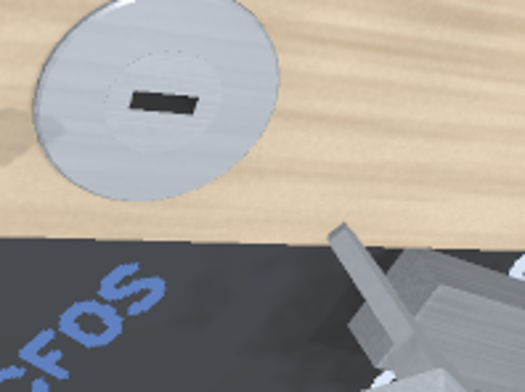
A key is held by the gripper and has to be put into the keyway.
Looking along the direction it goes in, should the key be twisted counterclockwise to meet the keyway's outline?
Yes.
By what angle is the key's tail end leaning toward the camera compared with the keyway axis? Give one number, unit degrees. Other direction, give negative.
-2.6
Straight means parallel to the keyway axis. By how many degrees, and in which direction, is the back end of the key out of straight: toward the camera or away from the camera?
2.6°, away from the camera
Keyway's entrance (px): [164, 102]
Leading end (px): [340, 233]
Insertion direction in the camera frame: [-0.49, -0.64, 0.59]
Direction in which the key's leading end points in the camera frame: [-0.49, -0.67, 0.55]
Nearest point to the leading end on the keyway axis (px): [265, 267]
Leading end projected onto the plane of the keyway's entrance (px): [232, 75]
